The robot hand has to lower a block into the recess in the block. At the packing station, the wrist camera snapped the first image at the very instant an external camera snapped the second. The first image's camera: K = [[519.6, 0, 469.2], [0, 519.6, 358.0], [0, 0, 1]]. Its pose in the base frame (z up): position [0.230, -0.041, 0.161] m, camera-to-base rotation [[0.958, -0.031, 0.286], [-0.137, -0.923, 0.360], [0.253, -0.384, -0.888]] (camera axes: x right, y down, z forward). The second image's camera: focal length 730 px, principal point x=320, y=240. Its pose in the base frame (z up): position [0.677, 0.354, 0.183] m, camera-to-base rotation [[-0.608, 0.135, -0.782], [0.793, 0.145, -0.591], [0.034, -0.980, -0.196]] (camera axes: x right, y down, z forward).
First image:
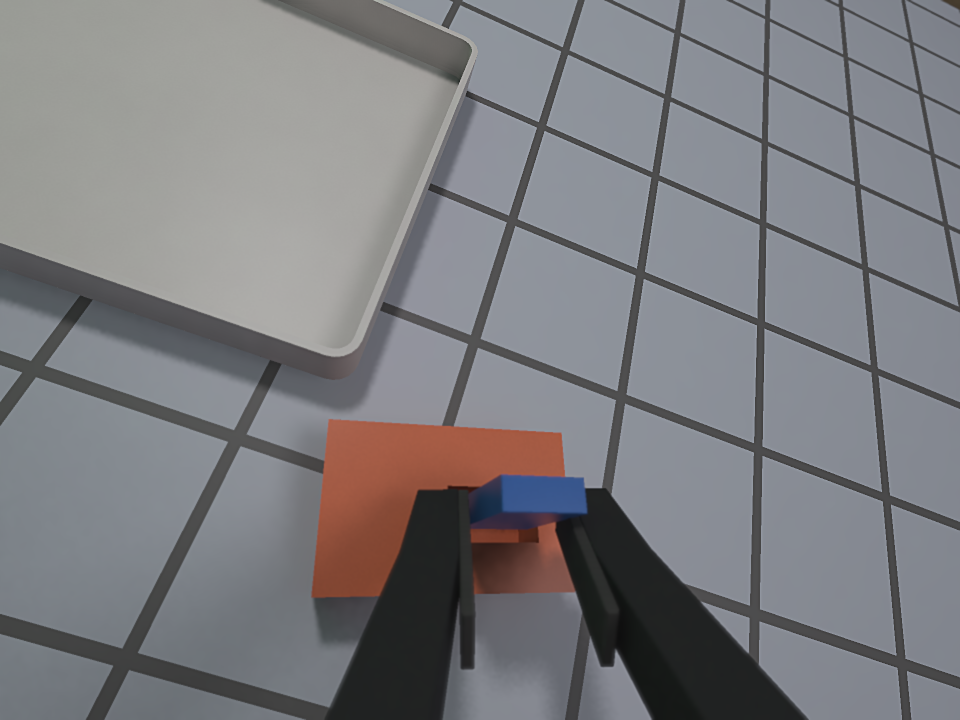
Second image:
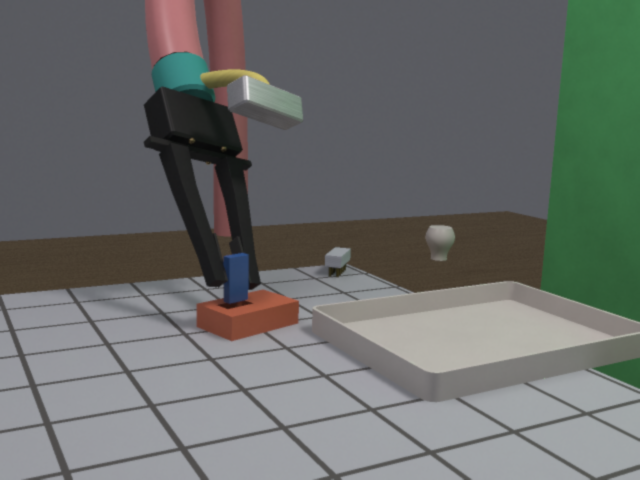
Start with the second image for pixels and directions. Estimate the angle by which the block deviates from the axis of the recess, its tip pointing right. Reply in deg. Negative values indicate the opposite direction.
0
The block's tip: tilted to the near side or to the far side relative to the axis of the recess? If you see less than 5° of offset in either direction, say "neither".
neither
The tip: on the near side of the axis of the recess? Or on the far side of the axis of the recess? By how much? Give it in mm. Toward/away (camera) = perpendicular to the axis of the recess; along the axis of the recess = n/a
0.9 mm to the far side
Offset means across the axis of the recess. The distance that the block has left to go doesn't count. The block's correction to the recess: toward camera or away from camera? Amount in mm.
Toward camera, 0.9 mm.
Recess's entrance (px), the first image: x=493, y=514
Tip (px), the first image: x=492, y=514
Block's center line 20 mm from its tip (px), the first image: x=517, y=504
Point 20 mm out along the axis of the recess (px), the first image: x=517, y=504
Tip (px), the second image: x=235, y=300
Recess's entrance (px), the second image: x=235, y=304
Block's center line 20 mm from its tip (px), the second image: x=236, y=275
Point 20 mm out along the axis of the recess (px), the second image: x=235, y=279
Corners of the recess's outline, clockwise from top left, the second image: x=216, y=305, x=242, y=299, x=253, y=303, x=227, y=309
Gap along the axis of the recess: 2.7 mm
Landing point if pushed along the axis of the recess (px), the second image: x=235, y=303
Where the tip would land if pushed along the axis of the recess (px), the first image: x=490, y=515
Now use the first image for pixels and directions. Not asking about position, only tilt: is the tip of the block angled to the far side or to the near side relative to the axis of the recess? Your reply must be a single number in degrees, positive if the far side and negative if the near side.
0
